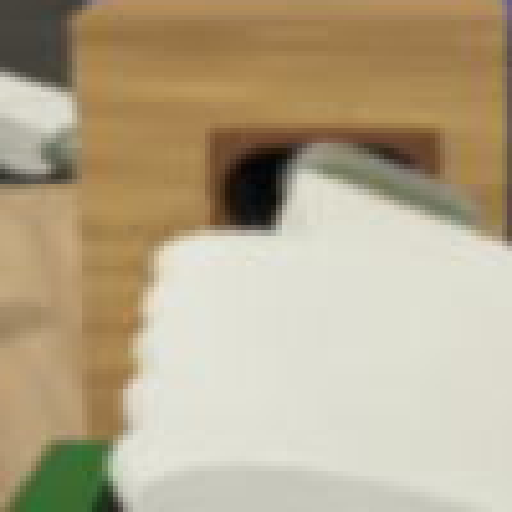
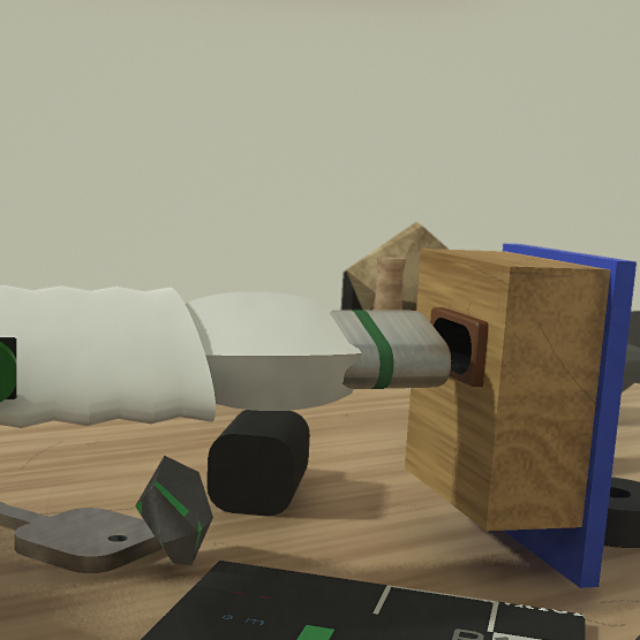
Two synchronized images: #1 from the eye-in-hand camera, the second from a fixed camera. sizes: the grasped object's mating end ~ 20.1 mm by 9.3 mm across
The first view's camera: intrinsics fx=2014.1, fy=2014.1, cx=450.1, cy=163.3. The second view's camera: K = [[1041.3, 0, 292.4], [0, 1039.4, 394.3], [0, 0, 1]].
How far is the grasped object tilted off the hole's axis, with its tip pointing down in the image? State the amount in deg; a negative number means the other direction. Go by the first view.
0
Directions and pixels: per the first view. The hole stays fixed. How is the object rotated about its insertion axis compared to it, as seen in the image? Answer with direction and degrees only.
clockwise 22 degrees
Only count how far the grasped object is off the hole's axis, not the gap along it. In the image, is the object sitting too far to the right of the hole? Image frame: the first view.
Yes
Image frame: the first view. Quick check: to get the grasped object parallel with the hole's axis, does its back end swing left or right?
Left
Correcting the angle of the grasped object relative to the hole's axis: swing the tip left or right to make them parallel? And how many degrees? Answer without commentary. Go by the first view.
Right, 5 degrees
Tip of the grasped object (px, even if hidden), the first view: [380, 206]
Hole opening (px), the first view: [323, 194]
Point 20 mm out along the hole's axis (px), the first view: [310, 242]
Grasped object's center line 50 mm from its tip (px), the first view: [415, 361]
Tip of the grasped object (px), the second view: [429, 348]
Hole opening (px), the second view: [450, 345]
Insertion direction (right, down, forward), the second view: [0.97, 0.00, 0.26]
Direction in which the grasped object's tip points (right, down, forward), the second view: [0.94, -0.02, 0.34]
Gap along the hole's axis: 6.9 mm
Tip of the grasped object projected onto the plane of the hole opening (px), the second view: [462, 348]
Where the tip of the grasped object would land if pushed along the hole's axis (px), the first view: [382, 190]
